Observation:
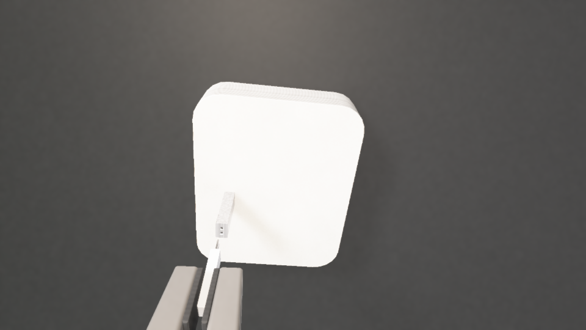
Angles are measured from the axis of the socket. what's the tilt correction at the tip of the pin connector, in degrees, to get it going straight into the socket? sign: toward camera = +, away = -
-8°
